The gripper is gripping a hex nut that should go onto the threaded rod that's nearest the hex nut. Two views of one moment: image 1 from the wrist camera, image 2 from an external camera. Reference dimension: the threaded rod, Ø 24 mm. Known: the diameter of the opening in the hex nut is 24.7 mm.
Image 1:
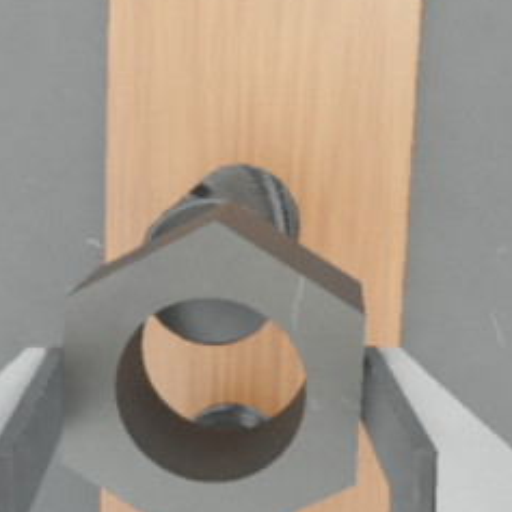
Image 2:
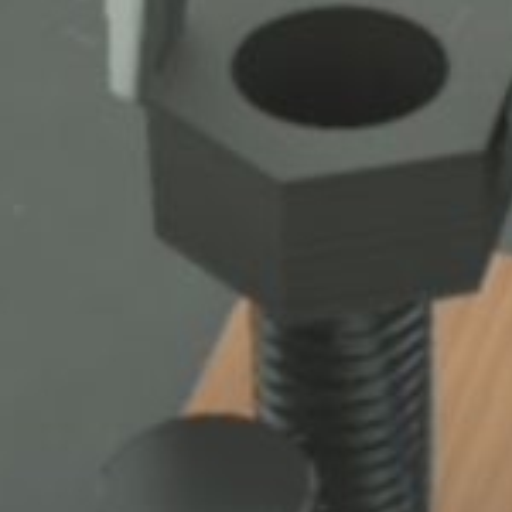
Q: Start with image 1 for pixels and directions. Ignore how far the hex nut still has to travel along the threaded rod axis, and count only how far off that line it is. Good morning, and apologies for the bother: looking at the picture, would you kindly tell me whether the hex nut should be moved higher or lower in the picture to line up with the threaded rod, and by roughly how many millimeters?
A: Higher, by 10 mm
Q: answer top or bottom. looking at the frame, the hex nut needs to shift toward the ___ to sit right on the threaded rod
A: top
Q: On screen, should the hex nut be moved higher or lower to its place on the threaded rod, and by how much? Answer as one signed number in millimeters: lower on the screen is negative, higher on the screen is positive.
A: +10 mm
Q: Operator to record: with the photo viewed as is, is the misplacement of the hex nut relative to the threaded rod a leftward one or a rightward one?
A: Rightward
